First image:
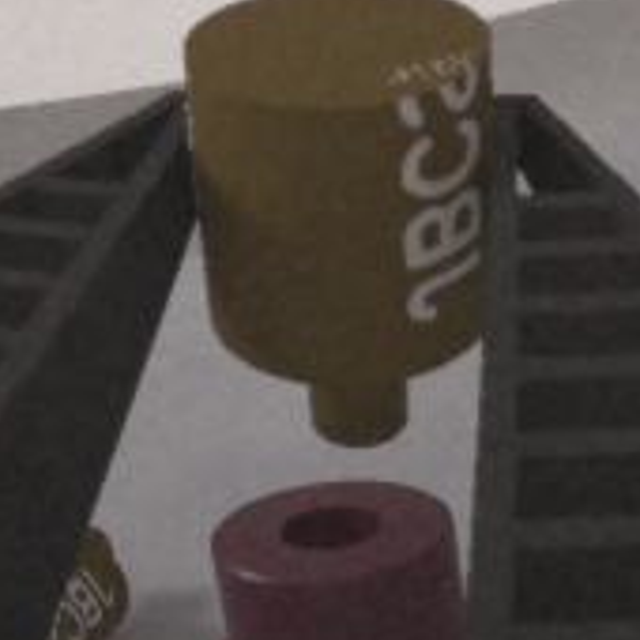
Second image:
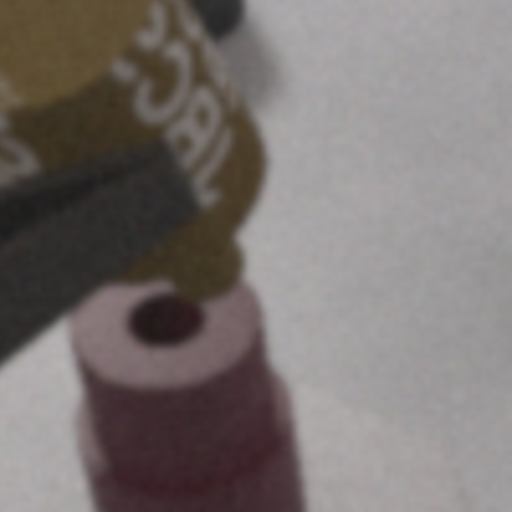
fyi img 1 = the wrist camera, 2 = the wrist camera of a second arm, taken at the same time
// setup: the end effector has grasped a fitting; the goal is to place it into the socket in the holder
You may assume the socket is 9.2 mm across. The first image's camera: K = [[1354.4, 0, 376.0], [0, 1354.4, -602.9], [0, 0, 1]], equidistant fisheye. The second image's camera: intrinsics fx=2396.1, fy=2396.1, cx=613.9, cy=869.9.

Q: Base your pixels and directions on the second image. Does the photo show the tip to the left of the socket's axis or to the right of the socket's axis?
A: Right
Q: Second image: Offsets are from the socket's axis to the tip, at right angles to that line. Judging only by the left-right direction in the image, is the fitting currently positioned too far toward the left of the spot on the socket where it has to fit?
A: No
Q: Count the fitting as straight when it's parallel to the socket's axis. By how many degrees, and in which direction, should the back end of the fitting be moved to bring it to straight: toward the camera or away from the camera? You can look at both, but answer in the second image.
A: 6°, away from the camera
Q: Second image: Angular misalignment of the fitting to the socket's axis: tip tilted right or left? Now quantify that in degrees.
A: Right, 17°
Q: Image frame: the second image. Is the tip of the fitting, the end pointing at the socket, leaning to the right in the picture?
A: Yes
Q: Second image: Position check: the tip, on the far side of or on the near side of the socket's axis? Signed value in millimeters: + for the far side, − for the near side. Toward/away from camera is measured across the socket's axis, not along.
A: -3.1
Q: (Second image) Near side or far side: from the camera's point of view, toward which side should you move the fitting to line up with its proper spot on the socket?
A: Far side
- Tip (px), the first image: (360, 419)
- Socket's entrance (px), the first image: (331, 527)
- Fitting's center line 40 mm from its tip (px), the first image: (337, 54)
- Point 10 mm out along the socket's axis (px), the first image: (316, 436)
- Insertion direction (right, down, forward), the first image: [0.12, 0.93, -0.34]
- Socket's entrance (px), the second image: (165, 319)
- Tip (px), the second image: (209, 271)
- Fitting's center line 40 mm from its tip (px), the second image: (43, 14)
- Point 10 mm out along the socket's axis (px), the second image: (152, 252)
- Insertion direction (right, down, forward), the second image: [-0.01, 0.55, 0.84]
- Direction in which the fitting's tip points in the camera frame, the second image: [0.24, 0.38, 0.89]
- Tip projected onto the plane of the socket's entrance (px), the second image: (219, 331)
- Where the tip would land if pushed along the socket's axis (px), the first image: (372, 499)
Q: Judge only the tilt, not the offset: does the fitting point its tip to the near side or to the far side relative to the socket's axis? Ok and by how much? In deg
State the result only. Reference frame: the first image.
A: Far side, 18°
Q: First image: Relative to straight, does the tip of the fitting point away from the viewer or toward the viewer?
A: away
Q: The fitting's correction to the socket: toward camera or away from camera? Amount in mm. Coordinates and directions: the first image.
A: Toward camera, 5.0 mm.
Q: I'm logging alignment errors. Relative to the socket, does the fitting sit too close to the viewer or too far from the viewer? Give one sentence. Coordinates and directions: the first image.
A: It sits too far from the viewer.
